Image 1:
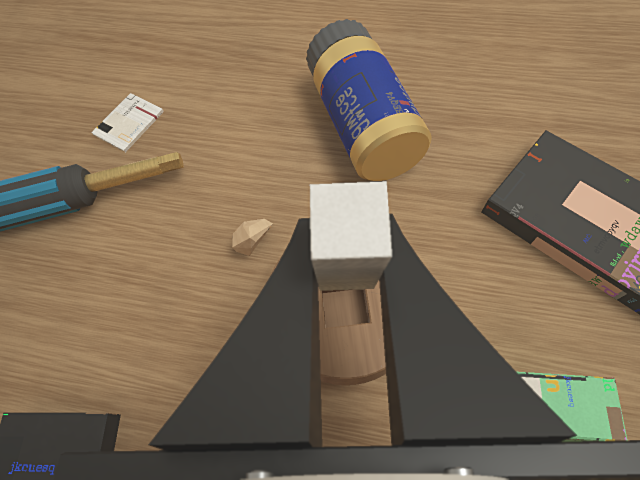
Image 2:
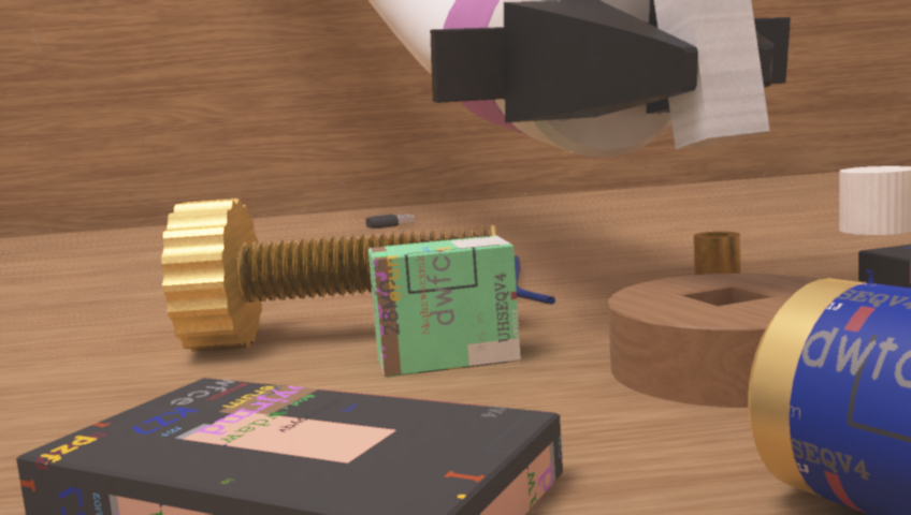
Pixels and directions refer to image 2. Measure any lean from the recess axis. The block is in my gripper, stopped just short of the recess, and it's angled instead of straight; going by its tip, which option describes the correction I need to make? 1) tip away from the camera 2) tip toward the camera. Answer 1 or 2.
1
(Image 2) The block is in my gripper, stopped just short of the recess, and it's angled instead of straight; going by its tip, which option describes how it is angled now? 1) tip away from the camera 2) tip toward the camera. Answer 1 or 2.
2
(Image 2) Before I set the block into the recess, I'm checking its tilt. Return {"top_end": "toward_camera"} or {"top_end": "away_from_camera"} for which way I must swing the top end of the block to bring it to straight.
{"top_end": "toward_camera"}
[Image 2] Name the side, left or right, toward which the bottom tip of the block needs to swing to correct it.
left
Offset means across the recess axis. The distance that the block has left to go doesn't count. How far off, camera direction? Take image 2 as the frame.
0.9 mm too close to the camera.
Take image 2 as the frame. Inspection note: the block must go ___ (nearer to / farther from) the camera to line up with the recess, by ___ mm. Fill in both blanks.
Farther from, 0.9 mm
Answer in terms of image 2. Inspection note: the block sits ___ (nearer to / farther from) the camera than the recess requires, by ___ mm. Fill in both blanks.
Nearer to, 0.9 mm
